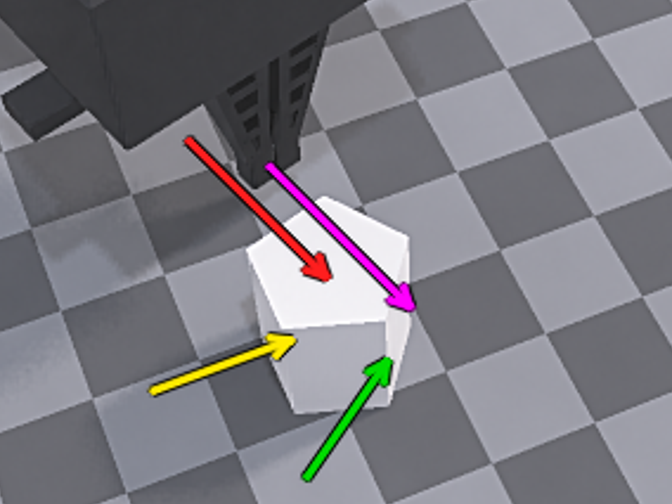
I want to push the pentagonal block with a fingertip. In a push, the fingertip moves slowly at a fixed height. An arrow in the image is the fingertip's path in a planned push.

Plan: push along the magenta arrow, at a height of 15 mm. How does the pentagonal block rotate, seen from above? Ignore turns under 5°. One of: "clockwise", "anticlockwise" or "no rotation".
clockwise
